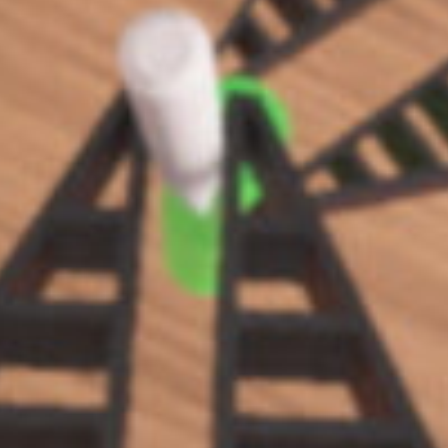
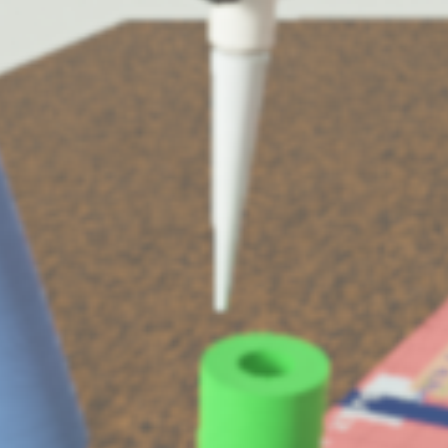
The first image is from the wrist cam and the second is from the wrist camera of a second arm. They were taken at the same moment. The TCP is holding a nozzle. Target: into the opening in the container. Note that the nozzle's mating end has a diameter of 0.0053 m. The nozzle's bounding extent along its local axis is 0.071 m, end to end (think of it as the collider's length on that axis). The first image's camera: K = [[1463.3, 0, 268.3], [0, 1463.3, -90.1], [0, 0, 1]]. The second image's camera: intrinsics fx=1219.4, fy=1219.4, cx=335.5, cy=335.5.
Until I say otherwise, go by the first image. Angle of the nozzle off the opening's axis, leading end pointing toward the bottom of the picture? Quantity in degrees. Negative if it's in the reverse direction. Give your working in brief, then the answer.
Leading end at (201,209)
50 mm back along its center line: (179,116)
If it were straight, that would be at (214,122)
The difference has a component of 5.8 px toward the top of the picture
At about 12.72 px/mm, that's 5.8 / 12.72 = 0.5 mm
Its rear end leans asin(0.5 / 50) = 1° that way, so its leading end points toward the bottom of the picture
Answer: 1
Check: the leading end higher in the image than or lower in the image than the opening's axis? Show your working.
Leading end at (201,209), opening at (234,132)
Gap along the axis ≈ 1.8 mm
Pushed straight in, it lands at (201,211)
Its miss has a component of 79.5 px toward the bottom of the picture
Scale that way ≈ 8.93 px/mm
Offset = 79.5 / 8.93 = 8.9 mm
Answer: lower
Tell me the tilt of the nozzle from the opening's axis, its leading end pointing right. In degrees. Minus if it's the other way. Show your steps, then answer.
Leading end at (201,209)
50 mm back along its center line: (179,116)
If it were straight, that would be at (214,122)
The difference has a component of 34.9 px left
At about 12.84 px/mm, that's 34.9 / 12.84 = 2.7 mm
Its rear end leans asin(2.7 / 50) = 3° that way, so its leading end points right
Answer: 3
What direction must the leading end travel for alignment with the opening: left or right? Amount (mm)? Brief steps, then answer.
Leading end at (201,209), opening at (234,132)
Gap along the axis ≈ 1.8 mm
Pushed straight in, it lands at (201,211)
Its miss has a component of 32.3 px left
Scale that way ≈ 8.9 px/mm
Offset = 32.3 / 8.9 = 3.6 mm
Answer: right, 3.6 mm
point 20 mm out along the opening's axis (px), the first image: (242,95)
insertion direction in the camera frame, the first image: [-0.06, 0.33, 0.94]
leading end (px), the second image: (221,308)
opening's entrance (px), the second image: (265,363)
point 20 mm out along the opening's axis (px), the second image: (275,172)
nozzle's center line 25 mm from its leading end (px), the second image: (239,71)
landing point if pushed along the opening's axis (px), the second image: (221,323)
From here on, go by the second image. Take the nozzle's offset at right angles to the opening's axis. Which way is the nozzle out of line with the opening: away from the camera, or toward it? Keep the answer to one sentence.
It is out of line away from the camera.
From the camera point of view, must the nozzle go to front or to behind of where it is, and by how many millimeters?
To front, 8.4 mm
